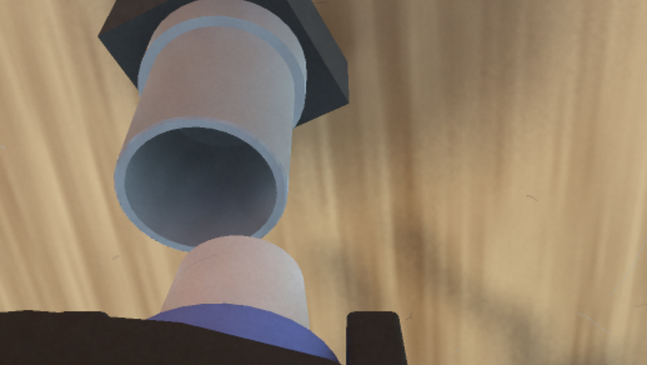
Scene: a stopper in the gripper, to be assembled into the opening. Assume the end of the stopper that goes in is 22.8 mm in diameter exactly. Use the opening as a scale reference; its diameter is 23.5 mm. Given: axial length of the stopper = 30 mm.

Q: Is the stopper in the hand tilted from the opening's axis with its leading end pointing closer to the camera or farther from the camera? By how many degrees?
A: 0°

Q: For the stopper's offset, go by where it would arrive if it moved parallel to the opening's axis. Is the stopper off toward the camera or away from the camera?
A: away from the camera

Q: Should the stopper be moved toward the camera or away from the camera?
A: toward the camera

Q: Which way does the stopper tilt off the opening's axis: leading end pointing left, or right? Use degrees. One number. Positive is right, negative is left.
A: 0
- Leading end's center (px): [240, 283]
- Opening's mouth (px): [200, 190]
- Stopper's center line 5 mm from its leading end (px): [237, 308]
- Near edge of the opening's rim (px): [210, 128]
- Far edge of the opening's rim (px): [192, 246]
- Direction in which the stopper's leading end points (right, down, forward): [0.01, -0.54, 0.84]
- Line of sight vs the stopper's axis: 45°

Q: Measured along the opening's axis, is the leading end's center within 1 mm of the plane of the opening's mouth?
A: No
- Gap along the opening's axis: 9.4 mm
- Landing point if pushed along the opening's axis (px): [245, 242]
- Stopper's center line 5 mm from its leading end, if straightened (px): [237, 308]
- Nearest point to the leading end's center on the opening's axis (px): [192, 230]
